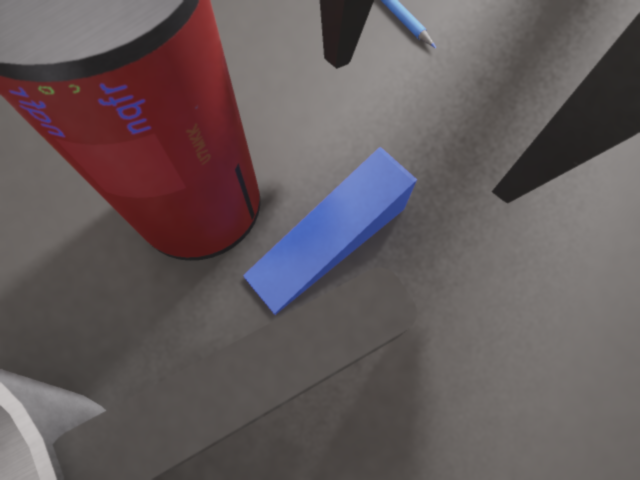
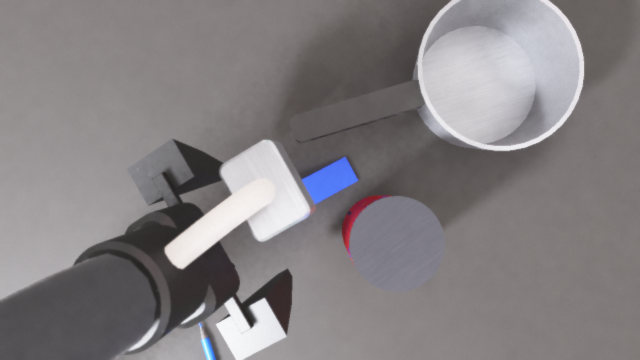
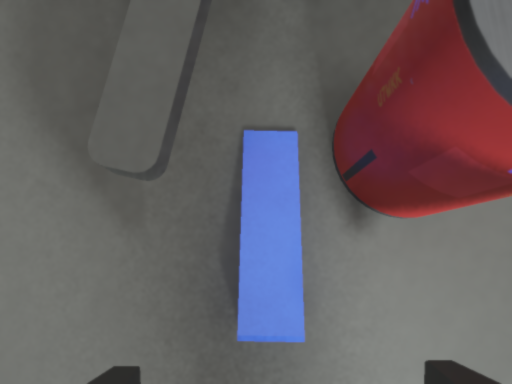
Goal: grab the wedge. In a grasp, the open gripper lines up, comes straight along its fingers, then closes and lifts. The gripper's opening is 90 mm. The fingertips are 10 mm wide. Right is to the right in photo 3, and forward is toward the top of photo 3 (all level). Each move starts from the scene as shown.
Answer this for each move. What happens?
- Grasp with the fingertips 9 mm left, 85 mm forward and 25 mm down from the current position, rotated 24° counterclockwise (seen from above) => A finger hits the can on the way in.
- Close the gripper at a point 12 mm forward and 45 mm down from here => It's held firmly, and lifts cleanly.
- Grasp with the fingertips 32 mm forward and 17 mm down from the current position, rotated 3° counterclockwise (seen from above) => The fingers miss it, and close on air.
